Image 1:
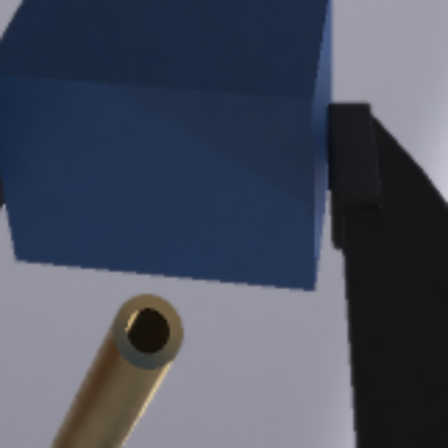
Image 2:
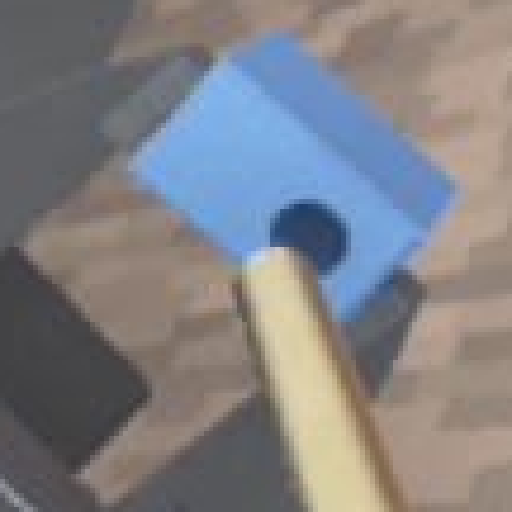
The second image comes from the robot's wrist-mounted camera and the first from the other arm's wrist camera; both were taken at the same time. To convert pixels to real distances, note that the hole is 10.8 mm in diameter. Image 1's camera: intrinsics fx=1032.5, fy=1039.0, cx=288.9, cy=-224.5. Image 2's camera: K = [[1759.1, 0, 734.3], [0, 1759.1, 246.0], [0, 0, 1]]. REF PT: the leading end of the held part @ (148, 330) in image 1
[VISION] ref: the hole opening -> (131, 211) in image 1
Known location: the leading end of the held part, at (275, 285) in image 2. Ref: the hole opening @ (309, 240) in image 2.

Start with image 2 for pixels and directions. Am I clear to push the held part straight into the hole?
No. Swing the held part's back end 21° to the left and 9° toward the top of the picture, pivoting on its tip. Shift the held part 1.9 mm to the left and 1.4 mm toward the bottom of the picture. Then push it straight in.
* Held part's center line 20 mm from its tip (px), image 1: (115, 391)
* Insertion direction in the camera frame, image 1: [-0.02, -0.90, -0.43]
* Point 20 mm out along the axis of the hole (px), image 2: (272, 282)
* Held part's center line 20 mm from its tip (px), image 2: (301, 359)
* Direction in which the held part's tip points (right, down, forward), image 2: [-0.36, -0.39, 0.84]
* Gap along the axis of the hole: 25.7 mm
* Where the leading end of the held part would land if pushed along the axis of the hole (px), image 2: (322, 230)
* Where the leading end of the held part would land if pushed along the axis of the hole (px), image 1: (133, 196)

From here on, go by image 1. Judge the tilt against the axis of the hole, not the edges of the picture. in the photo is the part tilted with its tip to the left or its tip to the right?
right

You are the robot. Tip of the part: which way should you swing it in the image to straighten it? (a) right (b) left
b
